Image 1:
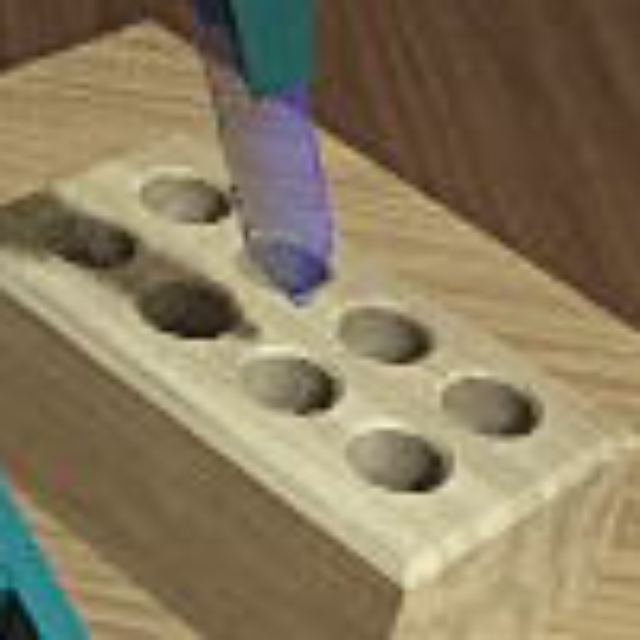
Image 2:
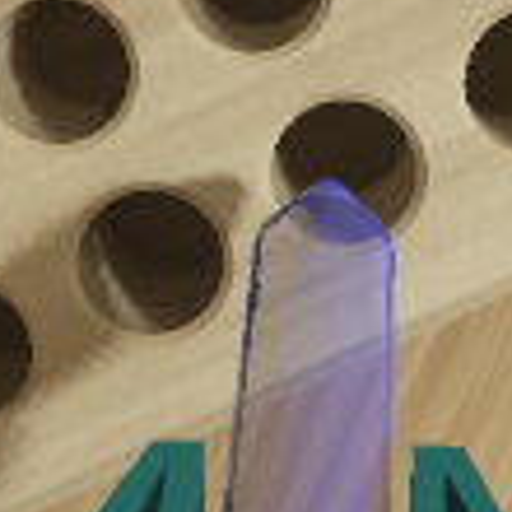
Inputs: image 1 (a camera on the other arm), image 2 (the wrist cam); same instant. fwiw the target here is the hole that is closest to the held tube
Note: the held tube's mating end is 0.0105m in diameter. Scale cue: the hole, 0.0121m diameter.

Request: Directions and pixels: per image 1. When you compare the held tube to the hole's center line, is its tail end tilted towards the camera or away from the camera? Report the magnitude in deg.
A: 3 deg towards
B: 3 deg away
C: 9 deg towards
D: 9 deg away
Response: C
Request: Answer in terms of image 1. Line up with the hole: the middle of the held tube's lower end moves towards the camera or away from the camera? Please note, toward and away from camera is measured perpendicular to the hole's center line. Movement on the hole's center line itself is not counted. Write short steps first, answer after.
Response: Tip at (303, 300), hole at (289, 378)
Gap along the axis ≈ 10.8 mm
Pushed straight in, it lands at (286, 372)
Its miss has a component of 5.6 px away from the camera
Scale that way ≈ 4.87 px/mm
Offset = 5.6 / 4.87 = 1.1 mm
Answer: Towards
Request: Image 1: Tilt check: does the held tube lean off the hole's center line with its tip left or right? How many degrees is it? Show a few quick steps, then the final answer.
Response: Tip at (303, 300)
20 mm back along its center line: (275, 171)
If it were straight, that would be at (336, 160)
The difference has a component of 57.5 px left
At about 8.71 px/mm, that's 57.5 / 8.71 = 6.6 mm
Its tail end leans asin(6.6 / 20) = 19° that way, so its tip points right
Answer: Right, 19 deg
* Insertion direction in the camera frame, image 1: [-0.11, 0.88, 0.47]
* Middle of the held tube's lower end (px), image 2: (328, 193)
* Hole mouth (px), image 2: (343, 174)
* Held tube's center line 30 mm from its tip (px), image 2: (312, 424)
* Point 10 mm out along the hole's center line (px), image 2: (344, 193)
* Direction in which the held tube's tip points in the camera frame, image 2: [0.00, -0.50, 0.87]
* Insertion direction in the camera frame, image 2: [-0.04, -0.15, 0.99]
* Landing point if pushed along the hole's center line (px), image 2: (328, 173)
